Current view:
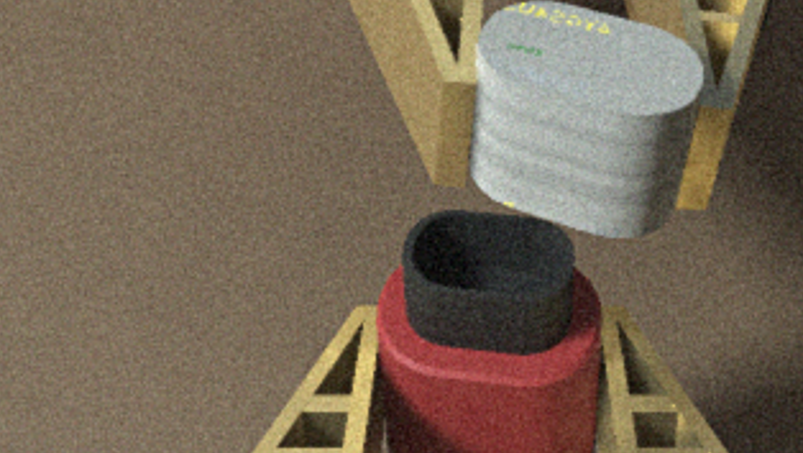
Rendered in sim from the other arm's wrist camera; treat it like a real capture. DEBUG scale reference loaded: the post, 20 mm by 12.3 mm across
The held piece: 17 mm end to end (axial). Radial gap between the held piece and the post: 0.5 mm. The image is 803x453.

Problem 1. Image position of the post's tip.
(488, 252)

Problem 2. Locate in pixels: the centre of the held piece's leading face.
(572, 174)

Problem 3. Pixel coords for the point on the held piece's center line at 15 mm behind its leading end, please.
(588, 66)

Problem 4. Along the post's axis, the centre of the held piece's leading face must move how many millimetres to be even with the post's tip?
10.3 mm

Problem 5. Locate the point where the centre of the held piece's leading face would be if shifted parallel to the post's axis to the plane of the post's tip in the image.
(570, 239)

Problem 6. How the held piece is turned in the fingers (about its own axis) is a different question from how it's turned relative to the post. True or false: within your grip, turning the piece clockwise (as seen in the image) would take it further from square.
True

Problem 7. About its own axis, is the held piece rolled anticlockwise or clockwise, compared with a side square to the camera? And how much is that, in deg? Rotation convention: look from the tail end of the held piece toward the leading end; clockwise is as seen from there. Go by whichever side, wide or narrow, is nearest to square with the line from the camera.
clockwise, 11°

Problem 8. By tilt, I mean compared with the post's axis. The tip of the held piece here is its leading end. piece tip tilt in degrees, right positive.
-5

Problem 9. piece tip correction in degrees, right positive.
5

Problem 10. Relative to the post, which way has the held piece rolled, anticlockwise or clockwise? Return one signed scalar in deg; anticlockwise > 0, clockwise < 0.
-12

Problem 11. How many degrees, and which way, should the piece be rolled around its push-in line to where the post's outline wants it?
12° counterclockwise.

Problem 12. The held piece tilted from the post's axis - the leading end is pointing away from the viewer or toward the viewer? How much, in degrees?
toward, 1°

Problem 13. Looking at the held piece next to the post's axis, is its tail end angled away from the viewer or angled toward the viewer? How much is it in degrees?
away, 1°

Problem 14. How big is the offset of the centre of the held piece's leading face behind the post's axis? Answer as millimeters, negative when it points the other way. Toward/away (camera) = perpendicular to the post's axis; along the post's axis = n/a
2.3

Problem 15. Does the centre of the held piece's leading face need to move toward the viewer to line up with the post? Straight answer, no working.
yes
